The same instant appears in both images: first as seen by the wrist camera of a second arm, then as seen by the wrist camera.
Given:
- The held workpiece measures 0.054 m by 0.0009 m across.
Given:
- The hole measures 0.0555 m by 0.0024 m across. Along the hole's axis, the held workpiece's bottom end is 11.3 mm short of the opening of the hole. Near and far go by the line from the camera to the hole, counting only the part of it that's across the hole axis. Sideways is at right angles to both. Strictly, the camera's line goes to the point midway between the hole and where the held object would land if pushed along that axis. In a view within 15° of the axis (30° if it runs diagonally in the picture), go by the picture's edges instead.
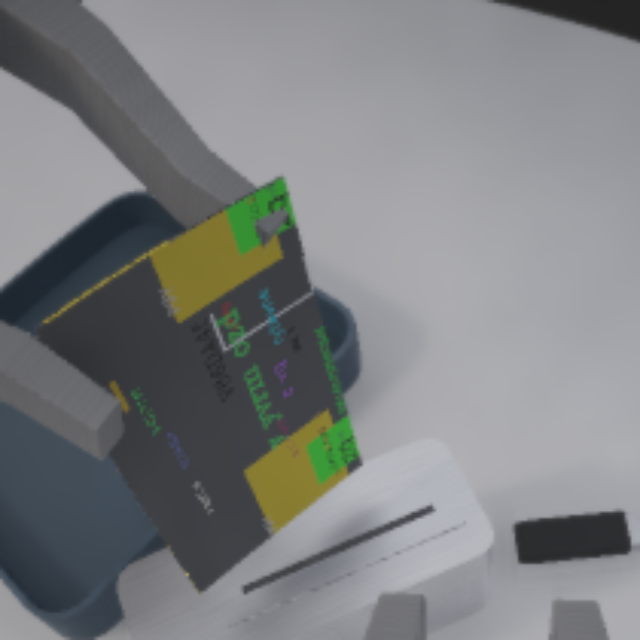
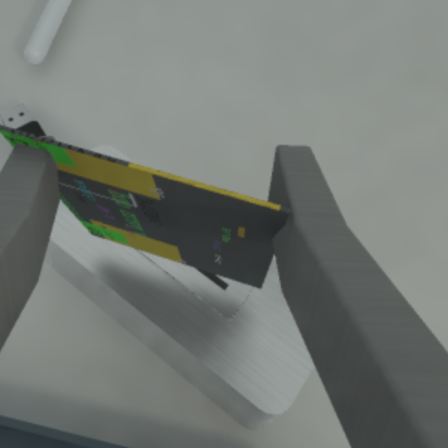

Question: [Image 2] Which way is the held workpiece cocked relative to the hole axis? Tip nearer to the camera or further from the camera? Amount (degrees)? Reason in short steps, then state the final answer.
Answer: If it were straight, the held workpiece would be seen about 19° from end-on
It's seen about 11° from end-on
Its rear end leans 19 - 11 = 8° nearer to the camera, so its tip points further from the camera
Answer: Further, 8°
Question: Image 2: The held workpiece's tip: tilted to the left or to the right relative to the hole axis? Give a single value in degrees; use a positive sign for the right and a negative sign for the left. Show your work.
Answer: Tip at (174, 259)
50 mm back along its center line: (157, 218)
If it were straight, that would be at (180, 186)
The difference has a component of 21.6 px to the left
At about 4.34 px/mm, that's 21.6 / 4.34 = 5.0 mm
Its rear end leans asin(5.0 / 50) = 6° that way, so its tip points to the right
Answer: 6
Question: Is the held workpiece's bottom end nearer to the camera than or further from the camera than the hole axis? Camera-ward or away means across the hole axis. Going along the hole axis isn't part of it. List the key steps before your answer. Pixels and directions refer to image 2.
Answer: Image 2: tip at (174, 259), hole at (157, 236)
Image 1: tip at (282, 527), hole at (338, 548)
Let g be the gap along the axis, d the offset away from image 2's camera, and s the offset to the right in image 2
s ≈ 5.6 mm
In image 2 it looks -7.0 mm out along the axis: 0.37 g + 0.93 d - 0.04 s = -7.0
In image 1 it looks 9.8 mm out along the axis: 0.44 g - 0.68 d - 0.58 s = 9.8
Solving: g = 11.4 mm, d = -11.8 mm
Answer: Nearer
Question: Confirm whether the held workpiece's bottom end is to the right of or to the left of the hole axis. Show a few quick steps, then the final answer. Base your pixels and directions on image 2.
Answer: Tip at (174, 259), hole at (157, 236)
Gap along the axis ≈ 11.3 mm
Pushed straight in, it lands at (173, 271)
Its miss has a component of 17.2 px to the right
Scale that way ≈ 3.08 px/mm
Offset = 17.2 / 3.08 = 5.6 mm
Answer: Right
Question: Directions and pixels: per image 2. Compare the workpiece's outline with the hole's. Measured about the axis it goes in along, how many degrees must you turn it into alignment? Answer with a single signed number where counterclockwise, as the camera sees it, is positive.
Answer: -19 degrees
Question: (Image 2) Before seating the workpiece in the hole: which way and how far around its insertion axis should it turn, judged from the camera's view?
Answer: clockwise 19°
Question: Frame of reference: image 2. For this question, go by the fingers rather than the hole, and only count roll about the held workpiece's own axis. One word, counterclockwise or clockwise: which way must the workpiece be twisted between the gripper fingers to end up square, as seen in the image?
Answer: counterclockwise
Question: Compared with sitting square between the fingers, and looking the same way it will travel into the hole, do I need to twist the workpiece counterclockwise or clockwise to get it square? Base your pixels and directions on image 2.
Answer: counterclockwise
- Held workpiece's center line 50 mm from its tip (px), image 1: (219, 385)
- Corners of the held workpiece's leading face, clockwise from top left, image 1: (202, 589), (356, 466), (359, 468), (204, 591)
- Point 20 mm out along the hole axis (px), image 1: (326, 513)
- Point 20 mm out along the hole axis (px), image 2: (157, 211)
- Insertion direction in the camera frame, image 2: [-0.01, 0.56, 0.83]
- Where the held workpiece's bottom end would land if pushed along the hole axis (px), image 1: (290, 546)
